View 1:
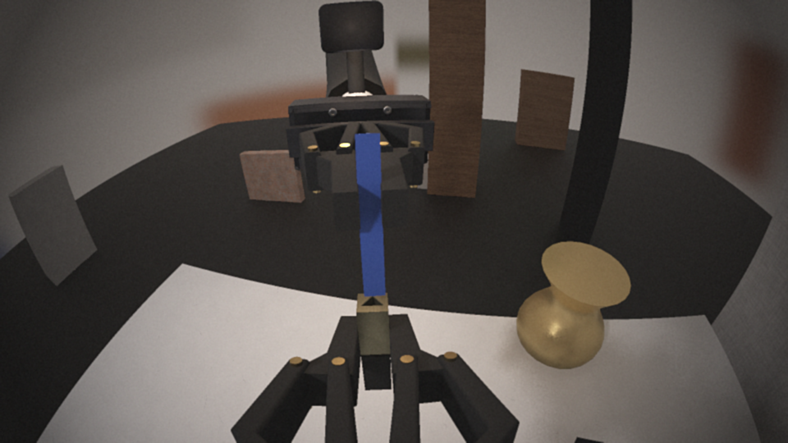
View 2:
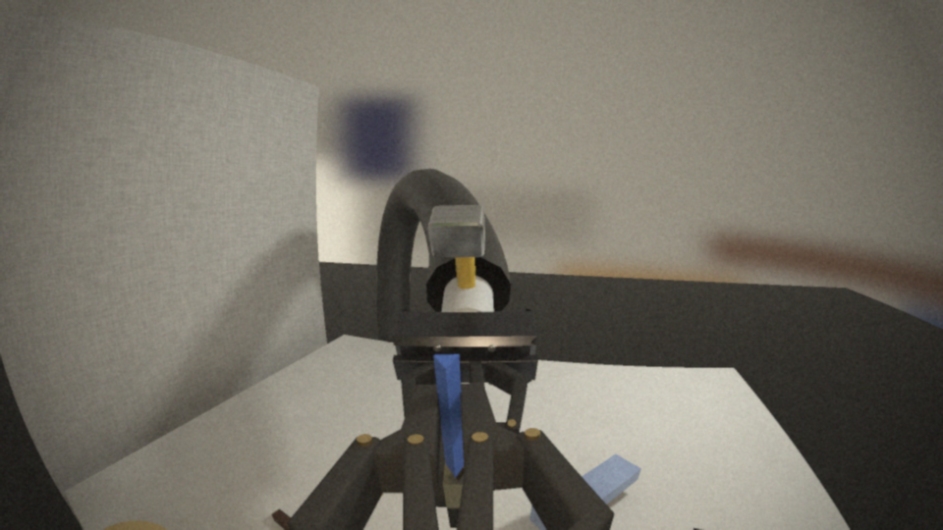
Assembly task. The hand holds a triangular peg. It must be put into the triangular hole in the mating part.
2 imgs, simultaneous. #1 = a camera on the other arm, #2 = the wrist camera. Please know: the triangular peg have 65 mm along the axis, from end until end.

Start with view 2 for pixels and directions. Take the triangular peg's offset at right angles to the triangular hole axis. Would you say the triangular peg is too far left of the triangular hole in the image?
Yes
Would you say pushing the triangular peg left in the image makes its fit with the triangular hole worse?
Yes
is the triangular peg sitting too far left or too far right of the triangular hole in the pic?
too far left
